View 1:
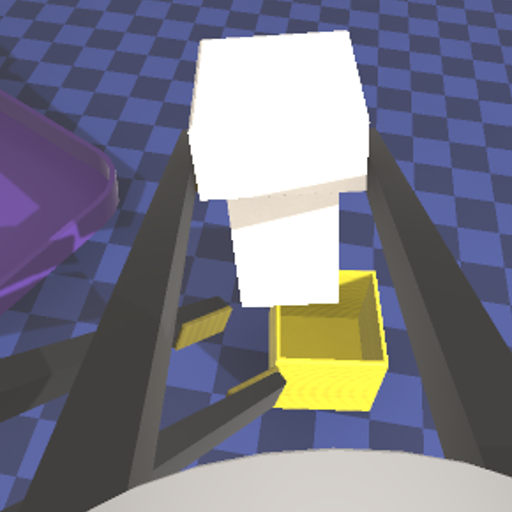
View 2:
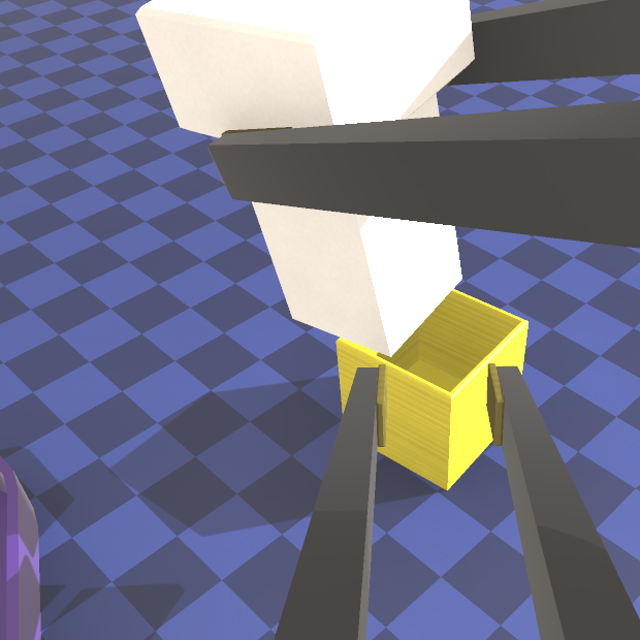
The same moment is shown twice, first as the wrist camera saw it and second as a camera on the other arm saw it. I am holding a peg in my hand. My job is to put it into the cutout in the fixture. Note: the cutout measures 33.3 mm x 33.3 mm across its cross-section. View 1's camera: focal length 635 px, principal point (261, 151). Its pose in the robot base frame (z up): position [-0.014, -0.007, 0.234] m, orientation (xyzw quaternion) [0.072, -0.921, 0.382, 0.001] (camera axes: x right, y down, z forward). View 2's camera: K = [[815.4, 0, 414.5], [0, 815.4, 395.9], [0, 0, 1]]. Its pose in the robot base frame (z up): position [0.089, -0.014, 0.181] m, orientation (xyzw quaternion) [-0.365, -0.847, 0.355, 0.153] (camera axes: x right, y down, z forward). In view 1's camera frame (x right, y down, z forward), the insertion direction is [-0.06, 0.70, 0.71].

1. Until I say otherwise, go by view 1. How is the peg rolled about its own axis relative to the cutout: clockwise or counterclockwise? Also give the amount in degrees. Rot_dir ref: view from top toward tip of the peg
1° counterclockwise

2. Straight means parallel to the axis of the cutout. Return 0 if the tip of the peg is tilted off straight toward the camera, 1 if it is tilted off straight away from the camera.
0

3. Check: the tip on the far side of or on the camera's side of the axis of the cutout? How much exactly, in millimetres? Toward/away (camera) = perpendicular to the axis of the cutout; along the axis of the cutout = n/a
2.3 mm to the far side

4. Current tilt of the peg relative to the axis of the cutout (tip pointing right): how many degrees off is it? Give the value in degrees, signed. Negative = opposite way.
+8

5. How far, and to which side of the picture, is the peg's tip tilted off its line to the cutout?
8° to the right
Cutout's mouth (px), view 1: (328, 313)
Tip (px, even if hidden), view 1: (287, 270)
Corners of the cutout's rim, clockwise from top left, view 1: (279, 269), (372, 273), (384, 361), (280, 357)
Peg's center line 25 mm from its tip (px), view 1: (284, 216)
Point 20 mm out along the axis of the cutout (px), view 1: (337, 279)
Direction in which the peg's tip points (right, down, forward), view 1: [0.07, 0.77, 0.64]
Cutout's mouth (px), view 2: (433, 329)
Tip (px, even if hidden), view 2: (378, 302)
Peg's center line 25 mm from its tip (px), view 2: (357, 215)
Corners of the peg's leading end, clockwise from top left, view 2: (300, 320), (367, 255), (455, 284), (390, 355)
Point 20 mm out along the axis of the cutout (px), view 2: (434, 266)
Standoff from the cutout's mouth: 15.9 mm
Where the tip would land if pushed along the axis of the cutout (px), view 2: (380, 352)
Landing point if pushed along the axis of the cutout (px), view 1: (283, 296)
